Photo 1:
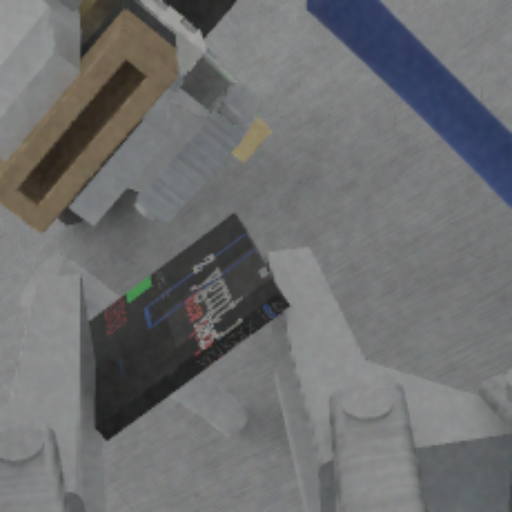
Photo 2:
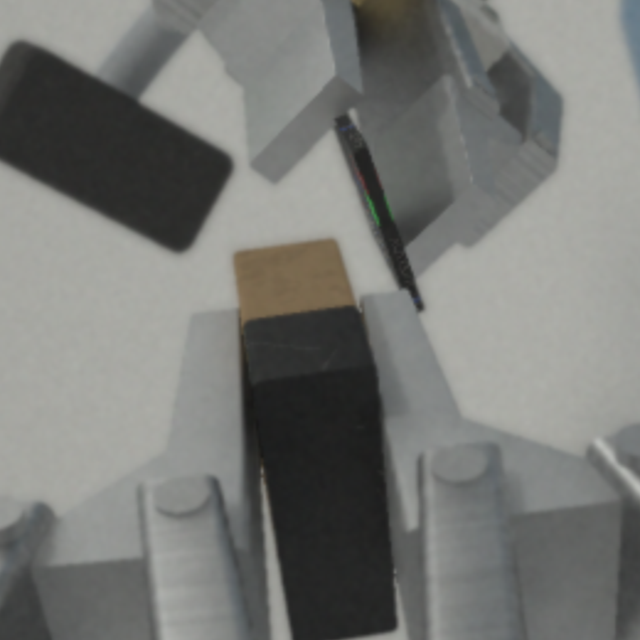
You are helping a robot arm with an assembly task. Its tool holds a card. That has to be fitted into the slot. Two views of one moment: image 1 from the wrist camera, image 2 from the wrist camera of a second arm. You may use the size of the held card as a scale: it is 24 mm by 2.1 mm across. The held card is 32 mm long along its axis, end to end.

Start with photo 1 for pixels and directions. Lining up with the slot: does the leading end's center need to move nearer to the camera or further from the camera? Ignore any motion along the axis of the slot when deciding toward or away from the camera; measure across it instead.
nearer
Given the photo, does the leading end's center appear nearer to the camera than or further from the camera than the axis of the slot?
further
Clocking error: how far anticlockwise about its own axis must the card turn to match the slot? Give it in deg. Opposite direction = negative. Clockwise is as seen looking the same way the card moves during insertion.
14
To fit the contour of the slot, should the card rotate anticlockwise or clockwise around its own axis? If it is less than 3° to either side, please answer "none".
anticlockwise
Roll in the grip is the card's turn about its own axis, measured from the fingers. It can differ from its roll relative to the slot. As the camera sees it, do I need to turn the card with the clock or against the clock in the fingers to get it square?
with
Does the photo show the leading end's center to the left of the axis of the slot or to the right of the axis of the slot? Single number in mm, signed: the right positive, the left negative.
13
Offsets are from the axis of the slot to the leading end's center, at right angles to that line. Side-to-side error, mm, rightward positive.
13 mm
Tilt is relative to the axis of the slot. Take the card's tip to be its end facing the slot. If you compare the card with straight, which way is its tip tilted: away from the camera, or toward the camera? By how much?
Away from the camera, 7 degrees
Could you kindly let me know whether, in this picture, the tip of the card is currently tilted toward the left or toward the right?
The tip is tilted toward the left.
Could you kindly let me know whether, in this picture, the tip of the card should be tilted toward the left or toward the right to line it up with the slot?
The tip should be tilted toward the right.
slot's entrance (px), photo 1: (80, 134)
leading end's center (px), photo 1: (163, 274)
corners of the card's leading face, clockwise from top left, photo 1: (84, 323), (234, 211), (243, 224), (94, 335)
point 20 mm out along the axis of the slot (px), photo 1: (72, 180)
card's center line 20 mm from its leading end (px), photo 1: (179, 328)
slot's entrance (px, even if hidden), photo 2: (299, 375)
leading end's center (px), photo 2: (390, 233)
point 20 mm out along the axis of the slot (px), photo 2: (279, 283)
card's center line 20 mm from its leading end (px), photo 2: (365, 185)
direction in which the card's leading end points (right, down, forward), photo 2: [0.22, 0.36, -0.91]
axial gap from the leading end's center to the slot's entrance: 29 mm
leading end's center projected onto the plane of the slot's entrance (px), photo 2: (437, 358)
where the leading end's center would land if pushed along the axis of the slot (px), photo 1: (161, 193)
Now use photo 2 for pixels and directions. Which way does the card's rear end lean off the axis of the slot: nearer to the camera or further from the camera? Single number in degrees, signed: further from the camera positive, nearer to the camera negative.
8
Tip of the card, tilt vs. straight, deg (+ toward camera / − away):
8°
